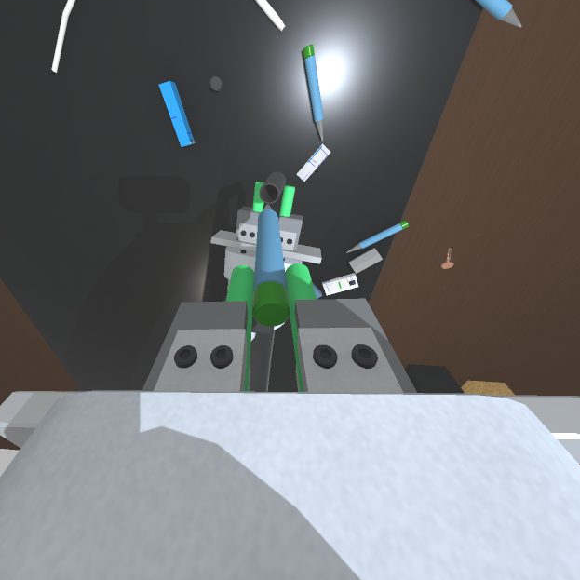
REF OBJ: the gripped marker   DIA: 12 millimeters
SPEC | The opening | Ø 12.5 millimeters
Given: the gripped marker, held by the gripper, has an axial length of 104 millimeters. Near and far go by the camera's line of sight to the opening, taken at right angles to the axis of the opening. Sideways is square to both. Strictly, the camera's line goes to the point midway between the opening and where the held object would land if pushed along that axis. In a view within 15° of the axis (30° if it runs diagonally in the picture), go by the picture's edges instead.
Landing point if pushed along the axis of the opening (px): [269, 200]
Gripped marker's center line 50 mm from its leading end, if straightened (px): [250, 235]
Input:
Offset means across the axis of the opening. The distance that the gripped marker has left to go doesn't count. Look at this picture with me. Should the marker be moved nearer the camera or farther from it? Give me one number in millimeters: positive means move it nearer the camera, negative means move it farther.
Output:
+4.2 mm
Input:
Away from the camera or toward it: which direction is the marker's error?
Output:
Away from the camera.
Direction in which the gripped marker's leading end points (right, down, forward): [0.04, -0.54, 0.84]
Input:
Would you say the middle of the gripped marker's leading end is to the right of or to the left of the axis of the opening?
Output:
Right
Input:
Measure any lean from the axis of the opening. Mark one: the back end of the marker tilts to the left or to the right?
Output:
right
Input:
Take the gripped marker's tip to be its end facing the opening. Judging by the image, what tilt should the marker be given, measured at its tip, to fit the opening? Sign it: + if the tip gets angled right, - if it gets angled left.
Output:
9.8°
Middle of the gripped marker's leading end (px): [267, 204]
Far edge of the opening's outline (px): [265, 200]
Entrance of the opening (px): [269, 193]
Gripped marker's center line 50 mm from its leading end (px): [268, 236]
